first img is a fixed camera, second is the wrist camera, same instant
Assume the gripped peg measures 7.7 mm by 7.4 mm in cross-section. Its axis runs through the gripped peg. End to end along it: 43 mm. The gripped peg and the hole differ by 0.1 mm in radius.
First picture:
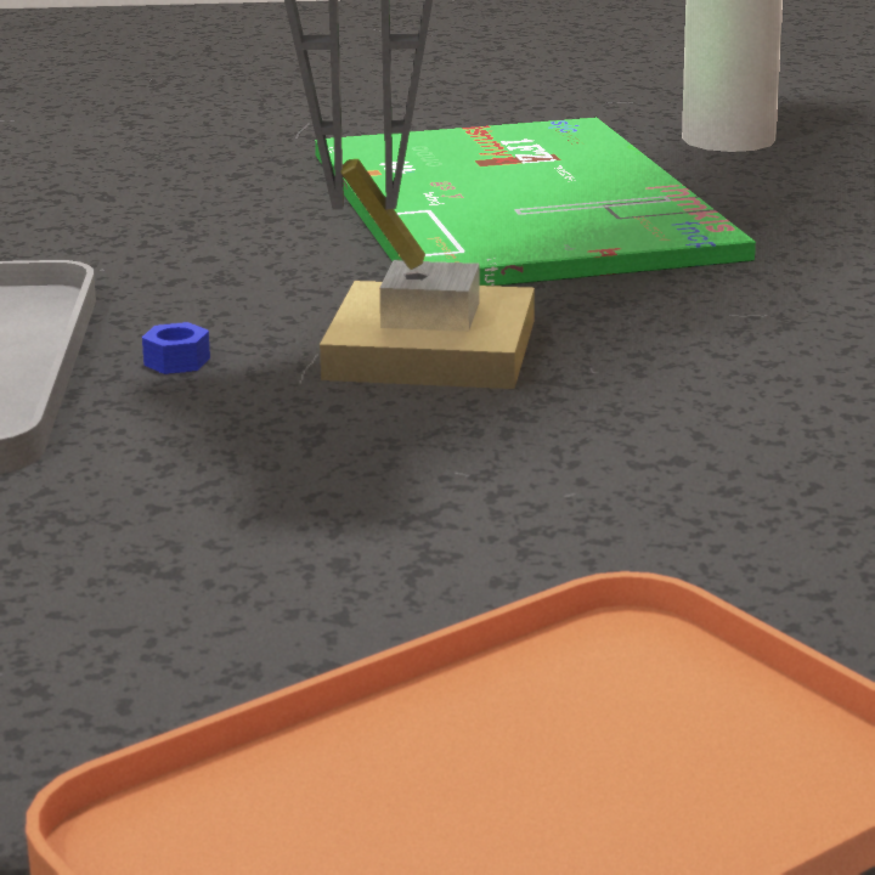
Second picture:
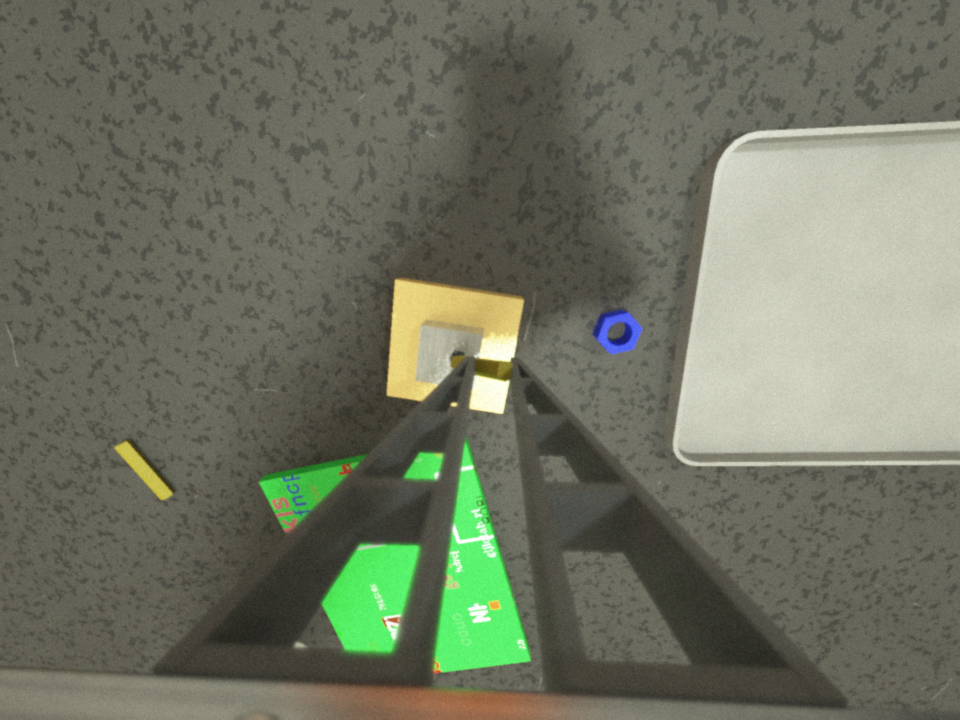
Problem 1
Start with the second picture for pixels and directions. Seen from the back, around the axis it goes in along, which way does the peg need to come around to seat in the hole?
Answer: Clockwise
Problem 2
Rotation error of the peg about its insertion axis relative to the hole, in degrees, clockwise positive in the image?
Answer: -8.5
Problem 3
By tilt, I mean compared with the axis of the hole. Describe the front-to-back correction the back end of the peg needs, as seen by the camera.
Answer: Leaning away from the camera
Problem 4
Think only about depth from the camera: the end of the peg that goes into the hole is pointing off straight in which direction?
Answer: Away from the camera
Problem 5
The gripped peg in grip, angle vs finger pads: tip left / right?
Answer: Left
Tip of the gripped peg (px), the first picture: (416, 262)
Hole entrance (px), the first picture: (415, 275)
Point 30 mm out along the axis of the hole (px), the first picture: (414, 188)
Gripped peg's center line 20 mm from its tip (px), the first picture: (385, 218)
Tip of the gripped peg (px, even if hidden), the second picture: (456, 363)
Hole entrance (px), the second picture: (458, 358)
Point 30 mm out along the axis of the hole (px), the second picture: (450, 381)
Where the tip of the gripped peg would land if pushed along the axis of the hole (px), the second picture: (457, 360)
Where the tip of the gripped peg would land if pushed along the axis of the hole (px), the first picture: (417, 274)
